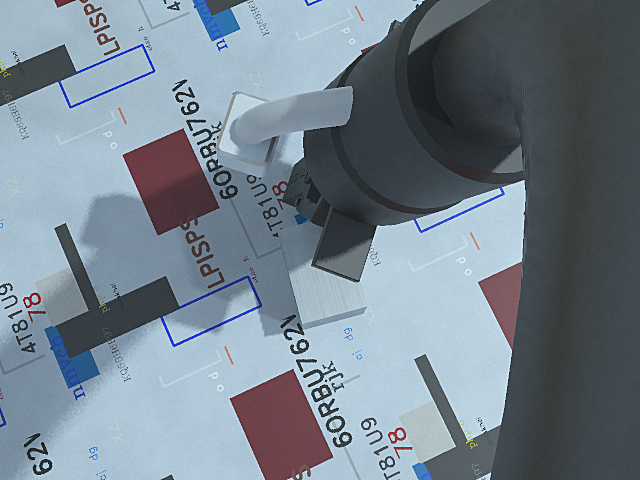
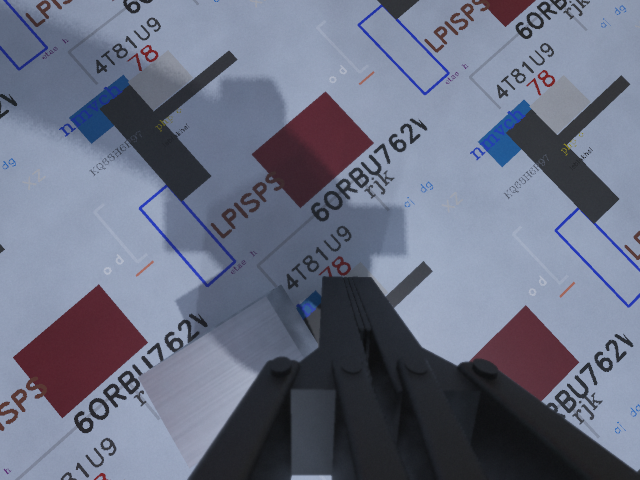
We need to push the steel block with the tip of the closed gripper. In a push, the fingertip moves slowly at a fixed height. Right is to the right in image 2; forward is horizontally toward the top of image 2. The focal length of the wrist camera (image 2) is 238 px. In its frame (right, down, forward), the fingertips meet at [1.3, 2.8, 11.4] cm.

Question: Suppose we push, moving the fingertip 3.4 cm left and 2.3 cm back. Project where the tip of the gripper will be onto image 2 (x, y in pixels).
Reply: [273, 349]

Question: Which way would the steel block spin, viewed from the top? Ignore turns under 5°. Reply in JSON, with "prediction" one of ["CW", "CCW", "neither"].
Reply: {"prediction": "CW"}

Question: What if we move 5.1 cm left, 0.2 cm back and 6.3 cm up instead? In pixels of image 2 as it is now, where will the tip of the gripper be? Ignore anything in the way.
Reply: [138, 362]

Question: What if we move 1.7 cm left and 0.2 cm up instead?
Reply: [309, 299]
